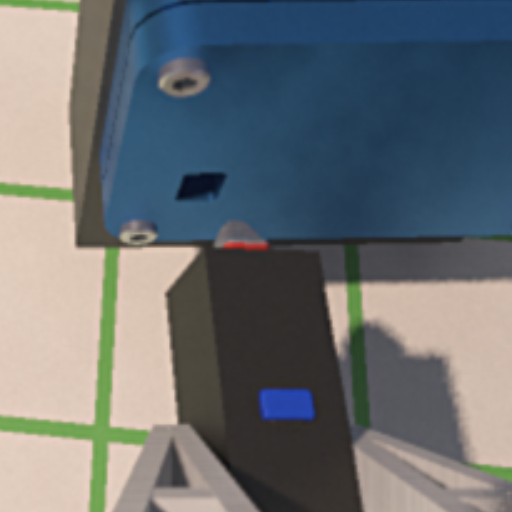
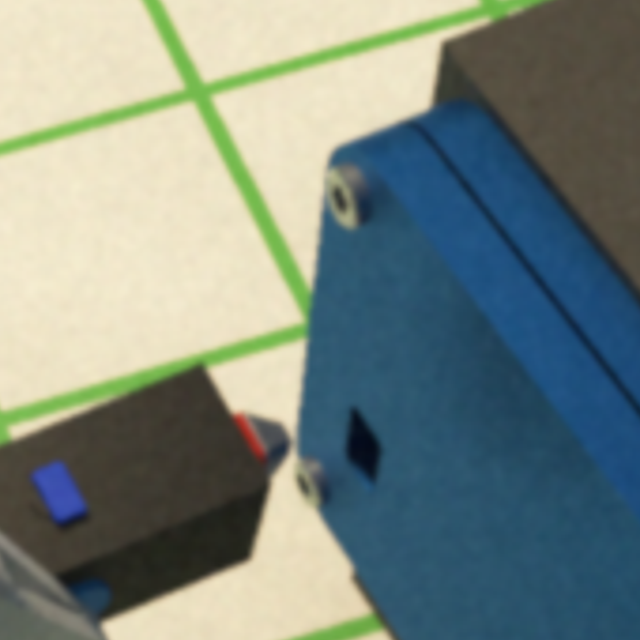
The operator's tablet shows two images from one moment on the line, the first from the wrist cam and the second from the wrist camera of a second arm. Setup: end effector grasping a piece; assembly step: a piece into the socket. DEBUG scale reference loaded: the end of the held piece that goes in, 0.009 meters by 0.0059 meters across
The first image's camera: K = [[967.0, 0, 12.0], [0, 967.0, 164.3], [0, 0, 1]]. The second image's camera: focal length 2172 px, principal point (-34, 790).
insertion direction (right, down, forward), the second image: [0.91, -0.39, 0.14]
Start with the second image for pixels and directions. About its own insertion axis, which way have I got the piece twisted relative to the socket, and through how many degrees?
Clockwise, through 8 degrees.
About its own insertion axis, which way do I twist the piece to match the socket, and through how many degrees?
Counterclockwise, through 8 degrees.
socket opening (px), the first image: (200, 187)
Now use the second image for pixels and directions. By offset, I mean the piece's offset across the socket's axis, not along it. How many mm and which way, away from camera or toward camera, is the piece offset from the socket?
9.1 mm toward the camera.
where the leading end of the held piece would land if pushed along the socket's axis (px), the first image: (222, 155)
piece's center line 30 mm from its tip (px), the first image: (263, 464)
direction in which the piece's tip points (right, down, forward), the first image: [-0.02, -0.89, 0.46]
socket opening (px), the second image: (362, 450)
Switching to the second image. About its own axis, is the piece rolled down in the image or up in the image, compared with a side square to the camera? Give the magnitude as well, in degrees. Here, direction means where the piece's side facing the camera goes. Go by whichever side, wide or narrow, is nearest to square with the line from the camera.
up, 24 degrees
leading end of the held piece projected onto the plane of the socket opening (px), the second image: (379, 400)
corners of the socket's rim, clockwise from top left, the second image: (352, 401), (382, 445), (373, 499), (344, 456)
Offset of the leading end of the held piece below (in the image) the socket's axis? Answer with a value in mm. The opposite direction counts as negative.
-4.1
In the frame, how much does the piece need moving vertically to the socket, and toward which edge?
4.1 mm, toward the bottom edge
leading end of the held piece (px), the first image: (232, 227)
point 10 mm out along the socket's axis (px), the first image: (208, 251)
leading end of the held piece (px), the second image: (285, 439)
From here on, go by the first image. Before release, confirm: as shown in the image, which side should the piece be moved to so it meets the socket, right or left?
Left
